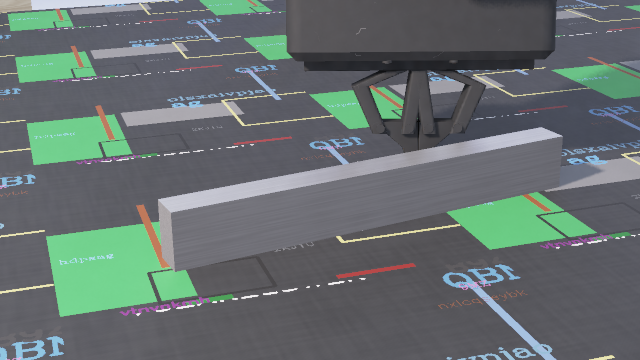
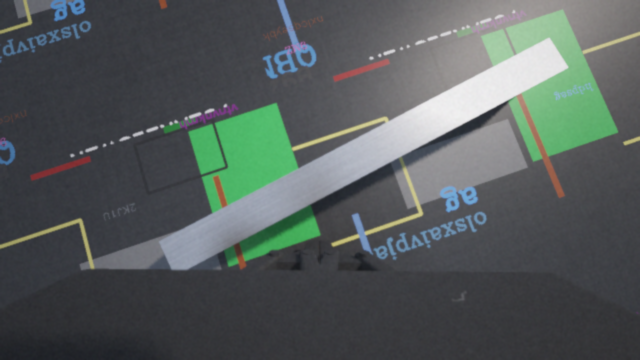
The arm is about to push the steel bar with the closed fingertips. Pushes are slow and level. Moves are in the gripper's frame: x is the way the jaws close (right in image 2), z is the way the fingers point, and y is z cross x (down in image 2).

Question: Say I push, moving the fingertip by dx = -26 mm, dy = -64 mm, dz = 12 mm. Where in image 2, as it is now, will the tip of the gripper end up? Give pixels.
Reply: (275, 138)

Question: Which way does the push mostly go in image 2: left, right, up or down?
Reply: up

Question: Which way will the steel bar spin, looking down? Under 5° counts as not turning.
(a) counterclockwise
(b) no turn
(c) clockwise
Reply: c

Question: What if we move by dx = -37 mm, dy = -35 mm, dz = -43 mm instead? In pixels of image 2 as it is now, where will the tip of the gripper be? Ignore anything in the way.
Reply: (212, 210)
